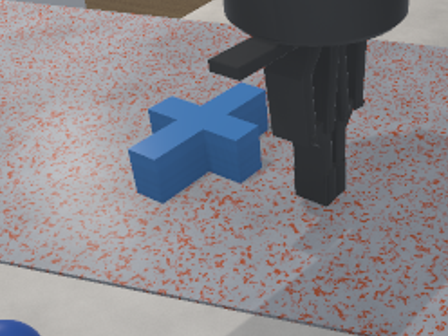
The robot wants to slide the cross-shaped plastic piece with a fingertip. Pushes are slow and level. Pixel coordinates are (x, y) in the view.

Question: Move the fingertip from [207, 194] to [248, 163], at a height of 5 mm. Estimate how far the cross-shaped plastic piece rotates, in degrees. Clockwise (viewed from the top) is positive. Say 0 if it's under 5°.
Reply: -29

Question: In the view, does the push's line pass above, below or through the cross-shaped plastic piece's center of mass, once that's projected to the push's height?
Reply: Below it

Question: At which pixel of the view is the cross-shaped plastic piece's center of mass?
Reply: [204, 138]

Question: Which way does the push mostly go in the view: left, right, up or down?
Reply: right
